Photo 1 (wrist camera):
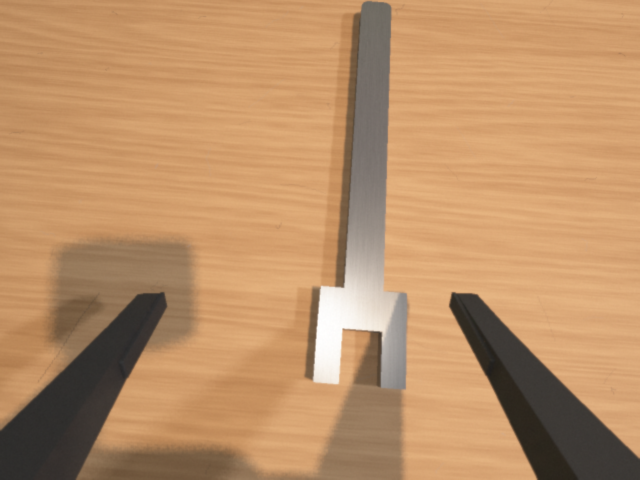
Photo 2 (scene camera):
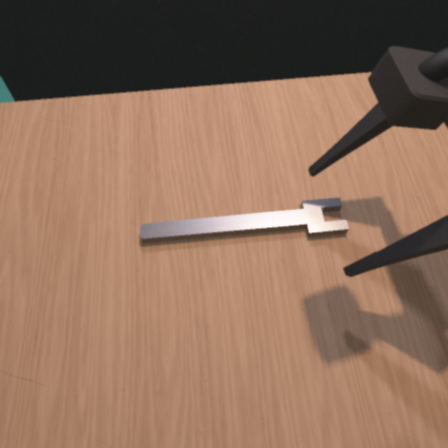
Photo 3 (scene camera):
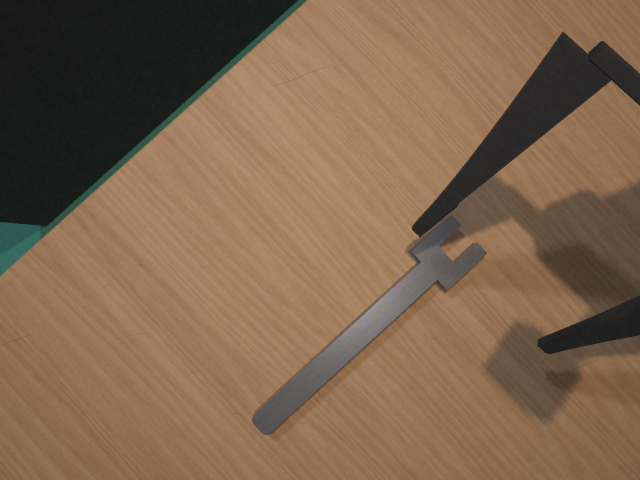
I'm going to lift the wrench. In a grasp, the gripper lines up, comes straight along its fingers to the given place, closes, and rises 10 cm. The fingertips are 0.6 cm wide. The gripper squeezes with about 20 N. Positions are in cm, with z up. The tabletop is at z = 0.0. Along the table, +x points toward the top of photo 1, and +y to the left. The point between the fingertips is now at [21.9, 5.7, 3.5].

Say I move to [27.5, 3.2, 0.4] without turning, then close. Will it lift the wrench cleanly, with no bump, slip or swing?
Yes

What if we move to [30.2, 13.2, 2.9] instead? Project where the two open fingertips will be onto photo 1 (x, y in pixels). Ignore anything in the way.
[4, 87] and [235, 90]

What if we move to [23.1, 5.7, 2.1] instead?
[184, 271] and [432, 271]

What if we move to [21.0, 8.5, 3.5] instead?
[71, 327] and [364, 326]
